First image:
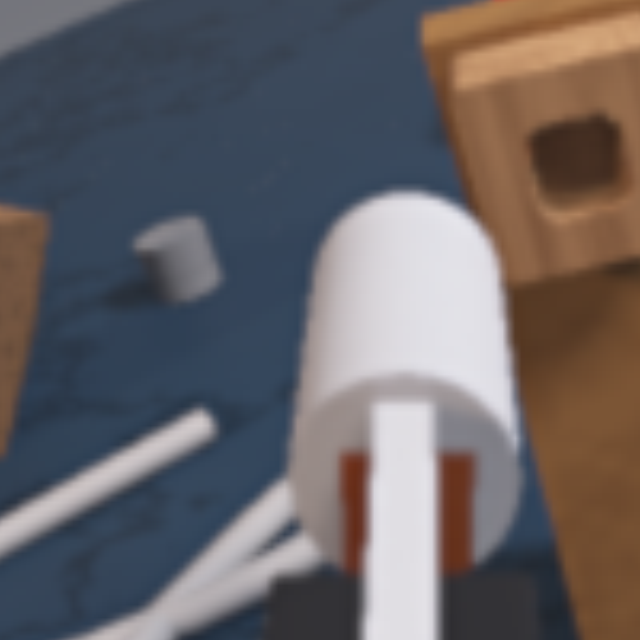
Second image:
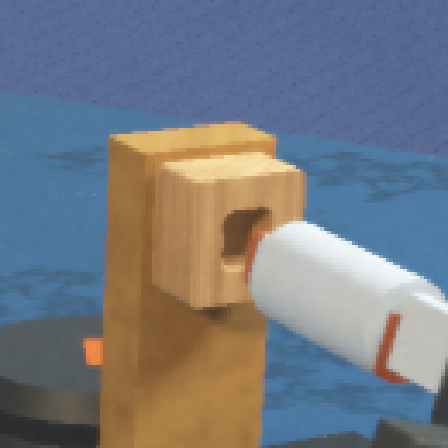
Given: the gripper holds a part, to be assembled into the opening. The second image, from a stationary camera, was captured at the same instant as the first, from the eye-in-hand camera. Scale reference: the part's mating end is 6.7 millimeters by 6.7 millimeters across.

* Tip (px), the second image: (268, 259)
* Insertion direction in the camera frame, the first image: [0.04, -0.56, 0.83]
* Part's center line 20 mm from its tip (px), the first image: (405, 392)
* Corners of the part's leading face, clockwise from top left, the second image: (253, 230), (297, 237), (282, 289), (238, 282)
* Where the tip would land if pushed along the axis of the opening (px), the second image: (166, 209)
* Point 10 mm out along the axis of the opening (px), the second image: (288, 259)
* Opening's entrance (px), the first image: (580, 166)
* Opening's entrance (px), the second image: (247, 239)
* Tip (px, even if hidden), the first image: (407, 255)
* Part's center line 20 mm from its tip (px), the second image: (358, 306)
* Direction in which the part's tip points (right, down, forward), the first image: [0.04, -0.57, 0.82]

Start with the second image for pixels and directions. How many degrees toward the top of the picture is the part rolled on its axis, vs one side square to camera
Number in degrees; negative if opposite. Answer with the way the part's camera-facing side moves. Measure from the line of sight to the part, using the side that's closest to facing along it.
-14
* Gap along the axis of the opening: 24.6 mm
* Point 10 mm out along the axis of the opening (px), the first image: (592, 210)
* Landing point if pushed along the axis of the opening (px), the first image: (408, 140)

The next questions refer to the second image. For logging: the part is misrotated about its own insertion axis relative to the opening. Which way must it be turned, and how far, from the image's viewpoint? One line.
counterclockwise 15 degrees

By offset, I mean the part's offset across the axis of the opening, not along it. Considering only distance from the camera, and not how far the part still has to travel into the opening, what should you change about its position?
Move it farther from the camera

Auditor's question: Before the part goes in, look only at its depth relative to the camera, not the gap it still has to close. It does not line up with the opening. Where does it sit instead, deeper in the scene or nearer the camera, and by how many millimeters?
Nearer the camera, 13.8 mm
